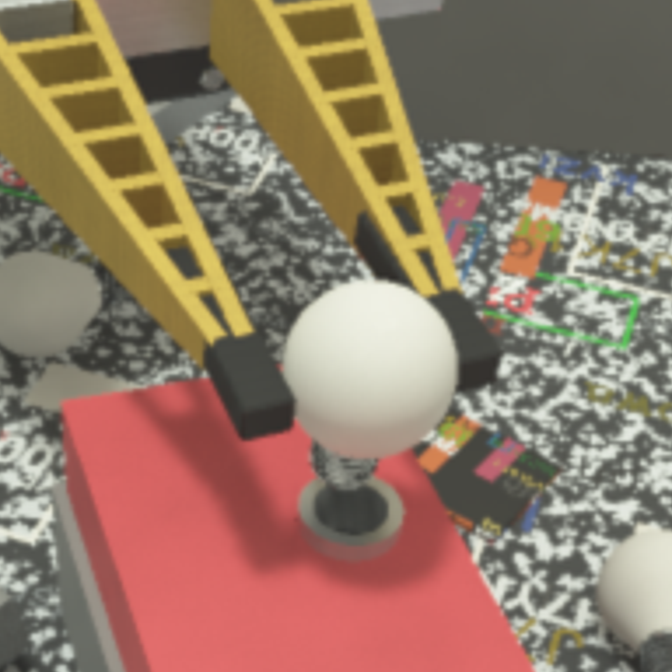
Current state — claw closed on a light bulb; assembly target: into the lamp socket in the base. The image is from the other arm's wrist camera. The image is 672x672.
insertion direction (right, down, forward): [-0.06, 0.64, 0.77]
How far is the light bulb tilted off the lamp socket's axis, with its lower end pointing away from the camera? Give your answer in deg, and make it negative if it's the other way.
17
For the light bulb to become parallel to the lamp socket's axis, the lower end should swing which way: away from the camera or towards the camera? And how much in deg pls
towards, 17°
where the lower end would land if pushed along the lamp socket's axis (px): (339, 486)
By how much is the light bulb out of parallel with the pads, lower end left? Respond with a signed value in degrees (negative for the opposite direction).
-4
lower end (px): (342, 460)
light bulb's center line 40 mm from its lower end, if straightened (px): (372, 259)
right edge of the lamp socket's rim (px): (389, 512)
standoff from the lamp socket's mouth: 6.1 mm
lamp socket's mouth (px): (351, 507)
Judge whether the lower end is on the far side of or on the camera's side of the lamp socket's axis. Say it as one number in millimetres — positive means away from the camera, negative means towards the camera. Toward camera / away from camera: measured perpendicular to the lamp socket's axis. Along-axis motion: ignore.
4.7
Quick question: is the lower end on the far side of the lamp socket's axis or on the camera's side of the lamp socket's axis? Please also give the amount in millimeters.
far side, 4.7 mm
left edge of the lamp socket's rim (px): (313, 501)
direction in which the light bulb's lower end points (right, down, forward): [-0.08, 0.37, 0.92]
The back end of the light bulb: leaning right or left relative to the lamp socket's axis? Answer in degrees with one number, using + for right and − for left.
4
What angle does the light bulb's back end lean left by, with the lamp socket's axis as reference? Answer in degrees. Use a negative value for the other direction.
-4
